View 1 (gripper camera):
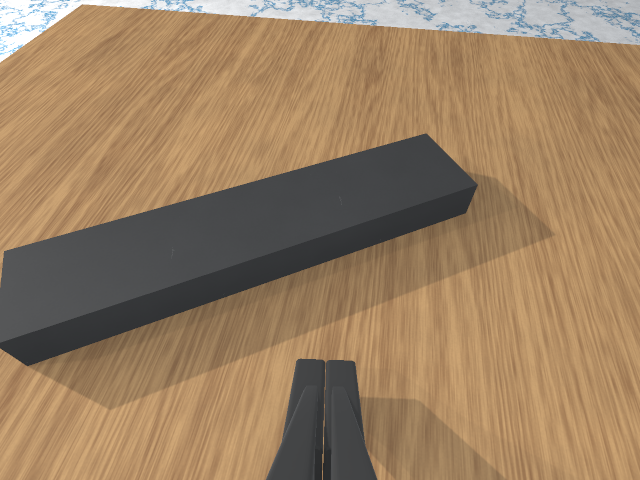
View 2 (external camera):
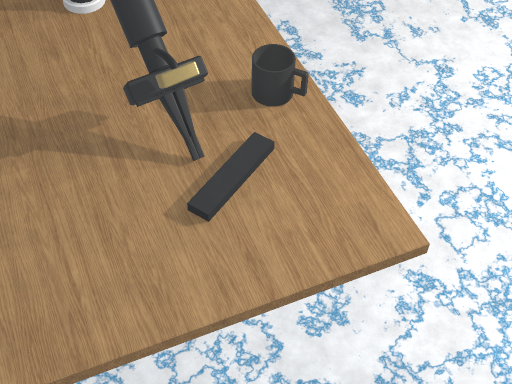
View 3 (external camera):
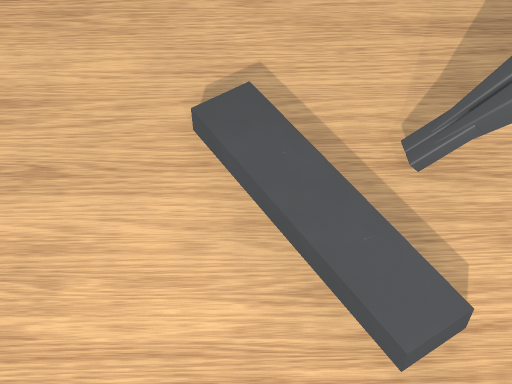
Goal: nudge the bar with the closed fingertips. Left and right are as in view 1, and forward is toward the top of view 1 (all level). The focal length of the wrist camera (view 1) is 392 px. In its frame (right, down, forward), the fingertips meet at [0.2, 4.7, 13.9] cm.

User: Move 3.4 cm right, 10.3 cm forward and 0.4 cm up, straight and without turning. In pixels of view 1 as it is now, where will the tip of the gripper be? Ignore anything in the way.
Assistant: [390, 170]

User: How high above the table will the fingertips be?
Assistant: 1.2 cm

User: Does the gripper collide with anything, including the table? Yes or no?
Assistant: Yes
